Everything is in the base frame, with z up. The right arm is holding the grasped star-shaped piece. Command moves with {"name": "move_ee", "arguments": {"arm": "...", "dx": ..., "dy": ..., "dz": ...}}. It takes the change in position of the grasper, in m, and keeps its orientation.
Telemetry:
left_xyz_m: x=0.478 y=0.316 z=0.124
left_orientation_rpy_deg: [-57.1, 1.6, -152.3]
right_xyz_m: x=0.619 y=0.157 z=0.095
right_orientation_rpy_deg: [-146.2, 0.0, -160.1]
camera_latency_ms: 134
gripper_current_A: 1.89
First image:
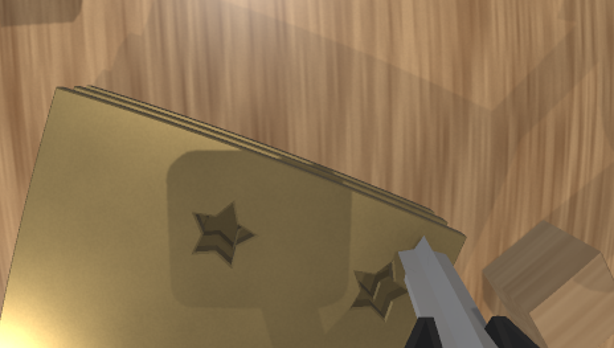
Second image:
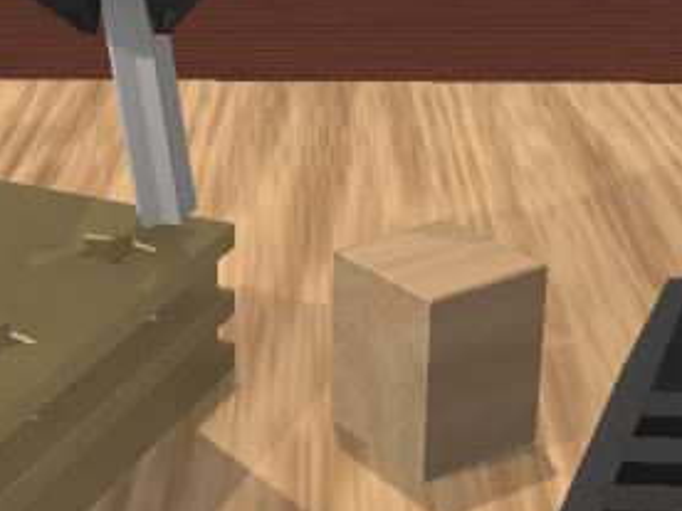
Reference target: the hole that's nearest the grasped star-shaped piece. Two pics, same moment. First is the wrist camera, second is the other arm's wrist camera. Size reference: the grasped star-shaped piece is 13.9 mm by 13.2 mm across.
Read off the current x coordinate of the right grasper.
0.619 m
